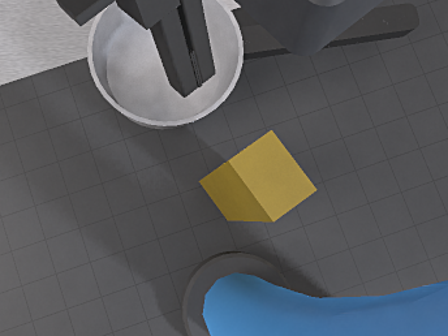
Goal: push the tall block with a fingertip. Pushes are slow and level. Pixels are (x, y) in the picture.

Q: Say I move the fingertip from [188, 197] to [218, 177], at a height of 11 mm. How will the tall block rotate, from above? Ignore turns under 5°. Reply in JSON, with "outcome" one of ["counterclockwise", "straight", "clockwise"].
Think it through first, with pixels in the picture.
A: In the picture, it goes mostly right.
The center of mass is at [244, 184]. Projected to the push's height, it's at [229, 189].
The push's line passes above the center of mass.
Pushing right, above the center of mass, turns it clockwise.
Answer: {"outcome": "clockwise"}
